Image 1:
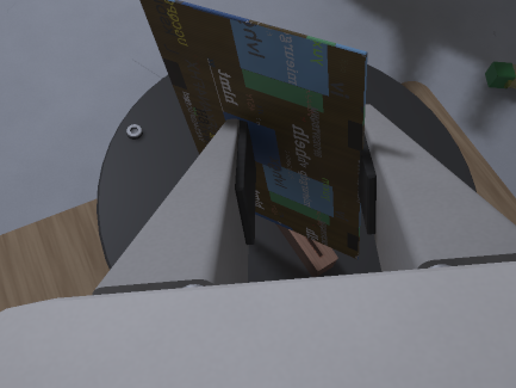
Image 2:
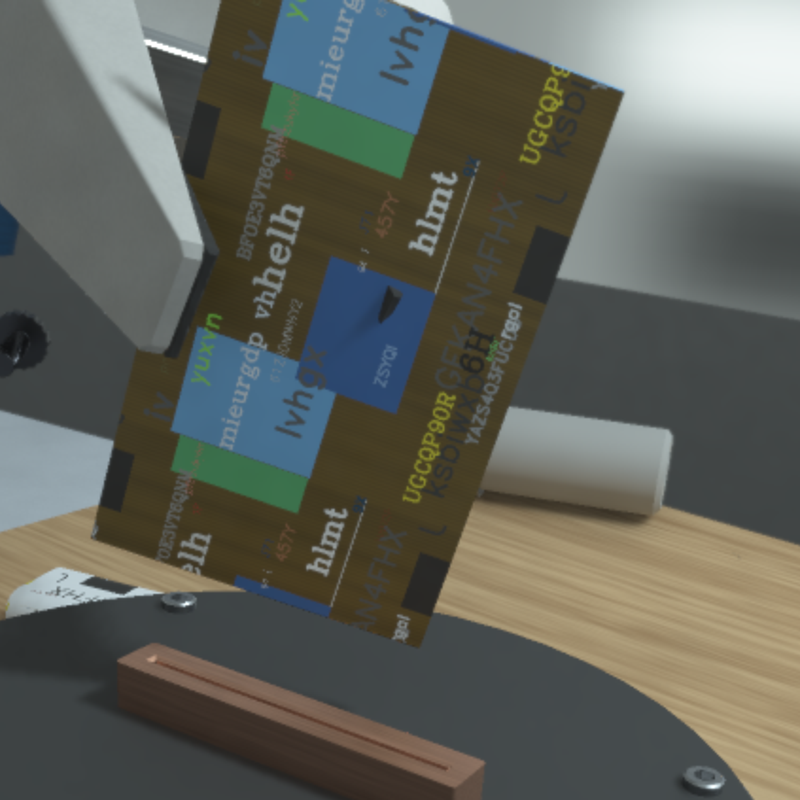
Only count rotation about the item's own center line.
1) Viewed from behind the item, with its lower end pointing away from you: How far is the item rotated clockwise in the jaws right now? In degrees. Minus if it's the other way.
32
